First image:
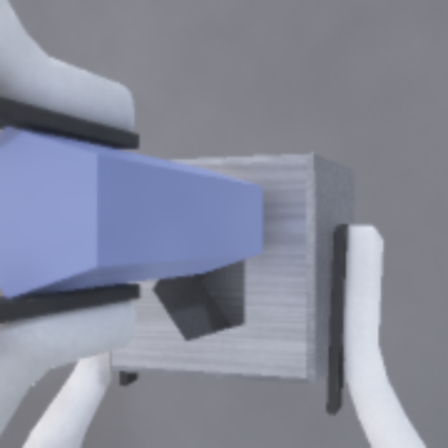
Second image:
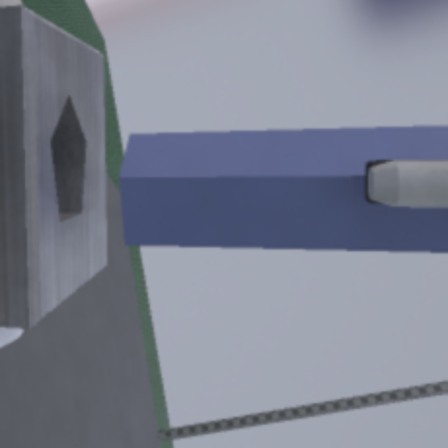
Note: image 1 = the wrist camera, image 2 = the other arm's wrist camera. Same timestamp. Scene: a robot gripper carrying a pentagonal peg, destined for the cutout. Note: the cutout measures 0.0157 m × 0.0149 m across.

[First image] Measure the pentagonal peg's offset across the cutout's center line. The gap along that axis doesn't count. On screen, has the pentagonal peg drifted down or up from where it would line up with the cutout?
Up
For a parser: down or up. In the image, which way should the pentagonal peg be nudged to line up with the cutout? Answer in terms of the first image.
down
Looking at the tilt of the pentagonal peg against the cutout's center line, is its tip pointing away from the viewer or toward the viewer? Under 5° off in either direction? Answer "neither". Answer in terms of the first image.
neither
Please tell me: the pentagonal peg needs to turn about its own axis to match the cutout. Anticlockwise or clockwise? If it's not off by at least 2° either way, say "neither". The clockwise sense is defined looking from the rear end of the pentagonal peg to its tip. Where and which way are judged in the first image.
neither
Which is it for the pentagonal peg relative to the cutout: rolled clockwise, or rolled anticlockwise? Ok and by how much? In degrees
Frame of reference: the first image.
0.0°
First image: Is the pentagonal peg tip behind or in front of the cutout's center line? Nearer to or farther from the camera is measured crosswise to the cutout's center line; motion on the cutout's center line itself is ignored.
in front
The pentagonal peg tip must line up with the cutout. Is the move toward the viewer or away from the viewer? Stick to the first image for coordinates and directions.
away
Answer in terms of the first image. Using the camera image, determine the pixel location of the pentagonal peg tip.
(218, 220)
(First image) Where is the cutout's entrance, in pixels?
(202, 290)
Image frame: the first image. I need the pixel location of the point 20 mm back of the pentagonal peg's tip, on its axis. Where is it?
(163, 217)
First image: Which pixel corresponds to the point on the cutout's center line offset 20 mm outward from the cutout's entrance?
(148, 300)
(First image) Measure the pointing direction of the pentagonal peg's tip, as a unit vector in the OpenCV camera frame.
[0.40, -0.02, 0.92]
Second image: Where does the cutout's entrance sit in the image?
(70, 162)
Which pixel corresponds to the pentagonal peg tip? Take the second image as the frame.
(130, 192)
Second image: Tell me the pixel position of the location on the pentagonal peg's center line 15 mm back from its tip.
(246, 192)
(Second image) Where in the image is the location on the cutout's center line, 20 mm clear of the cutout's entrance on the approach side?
(242, 160)
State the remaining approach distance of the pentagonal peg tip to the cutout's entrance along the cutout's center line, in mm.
5.3 mm
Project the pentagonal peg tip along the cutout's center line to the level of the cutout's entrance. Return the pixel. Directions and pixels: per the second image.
(92, 192)
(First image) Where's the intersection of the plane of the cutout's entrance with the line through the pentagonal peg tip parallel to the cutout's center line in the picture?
(229, 221)
